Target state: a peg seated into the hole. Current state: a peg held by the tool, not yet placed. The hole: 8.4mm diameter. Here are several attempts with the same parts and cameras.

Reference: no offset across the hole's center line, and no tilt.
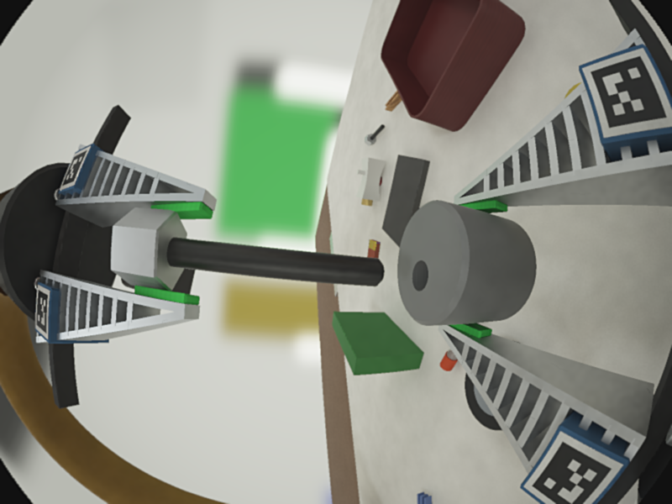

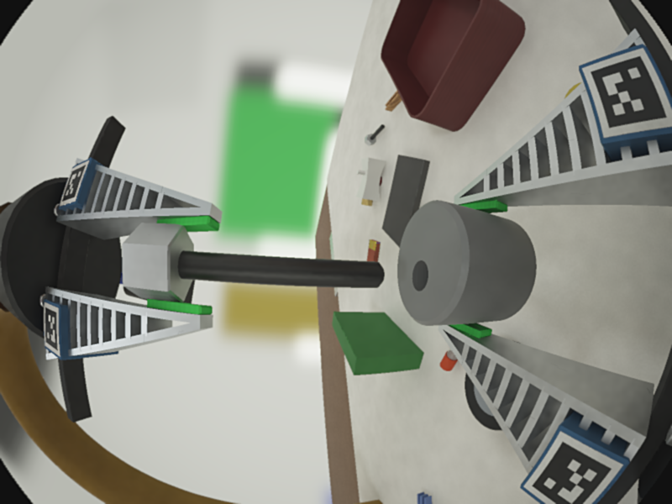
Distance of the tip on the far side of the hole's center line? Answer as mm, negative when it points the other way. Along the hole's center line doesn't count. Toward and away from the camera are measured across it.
4.2
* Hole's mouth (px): (419, 275)
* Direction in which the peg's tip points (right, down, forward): [0.97, 0.06, 0.23]

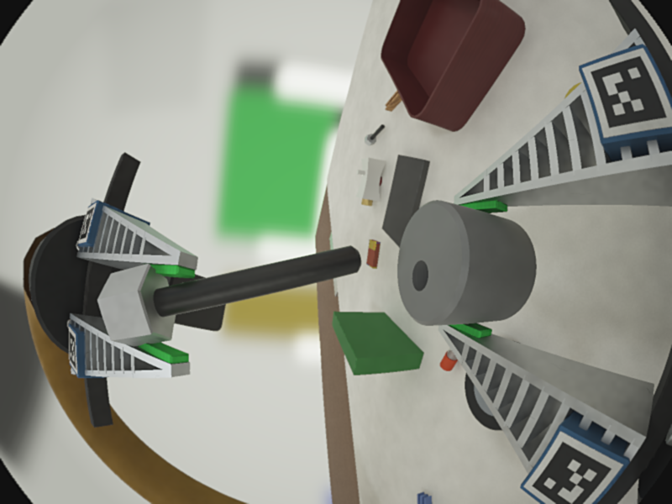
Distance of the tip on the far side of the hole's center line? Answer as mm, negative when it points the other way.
2.7
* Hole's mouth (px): (419, 275)
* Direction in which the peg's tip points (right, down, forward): [0.94, -0.21, 0.26]

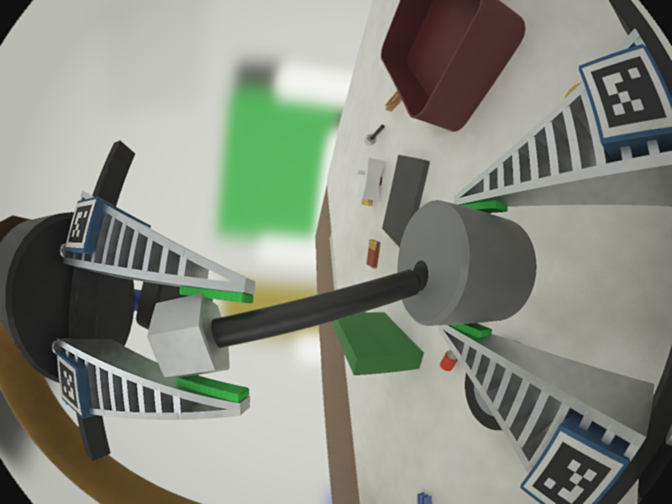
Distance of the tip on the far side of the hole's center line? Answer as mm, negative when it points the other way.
0.1
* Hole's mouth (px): (419, 275)
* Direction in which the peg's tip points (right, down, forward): [0.95, -0.22, 0.24]

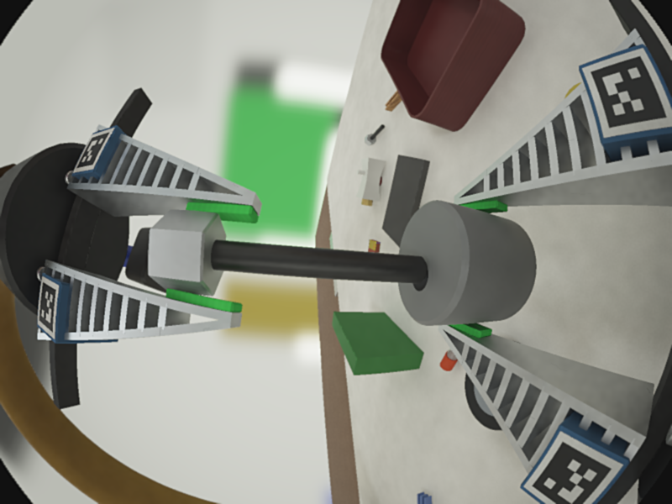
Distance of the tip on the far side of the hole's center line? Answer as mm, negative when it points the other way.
-1.8
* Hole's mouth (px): (419, 275)
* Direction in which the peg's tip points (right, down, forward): [0.98, 0.08, 0.17]

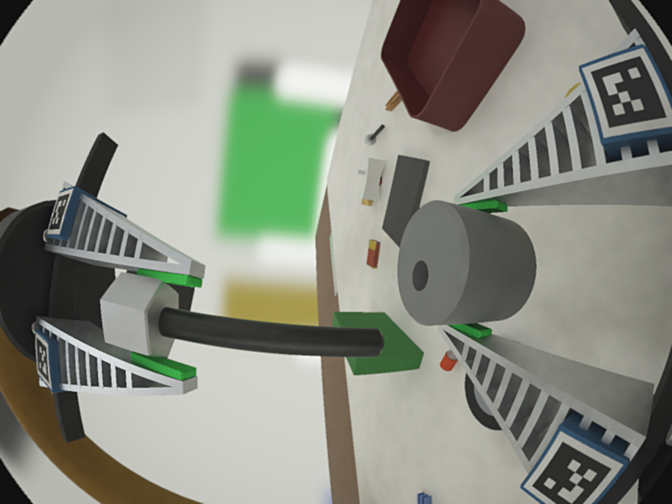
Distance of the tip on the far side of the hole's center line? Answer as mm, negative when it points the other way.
-1.0
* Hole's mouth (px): (419, 275)
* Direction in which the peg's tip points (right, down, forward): [0.97, 0.11, 0.20]

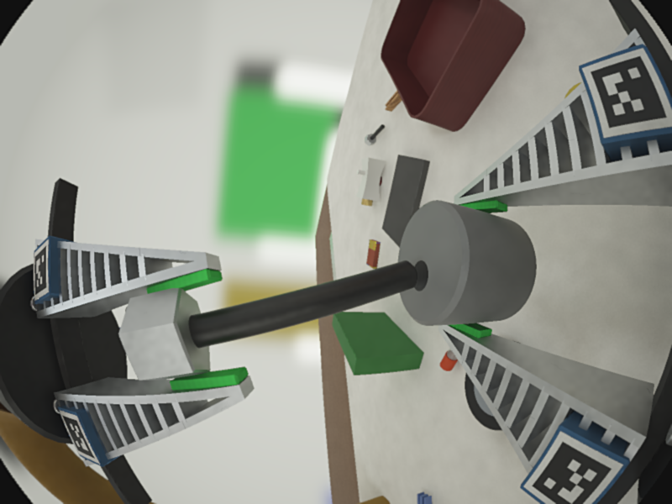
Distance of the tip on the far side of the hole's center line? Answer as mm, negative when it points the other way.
-3.6
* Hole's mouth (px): (419, 275)
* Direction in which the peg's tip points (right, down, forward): [0.93, -0.22, 0.29]

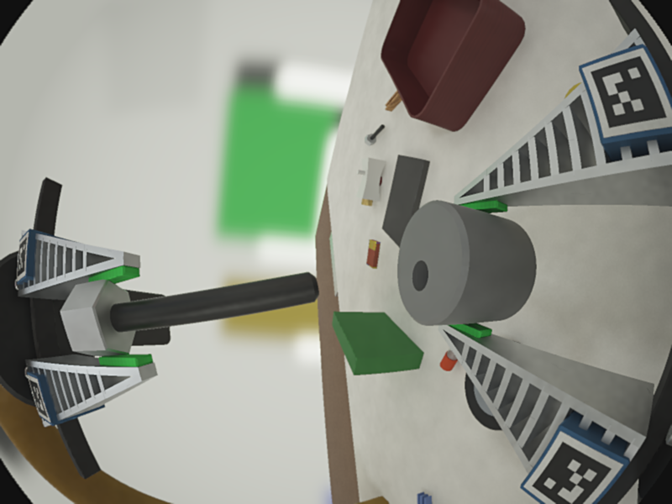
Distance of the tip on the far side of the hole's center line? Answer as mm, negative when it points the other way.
-1.4
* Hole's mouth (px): (419, 275)
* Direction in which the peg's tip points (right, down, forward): [0.95, -0.16, 0.26]
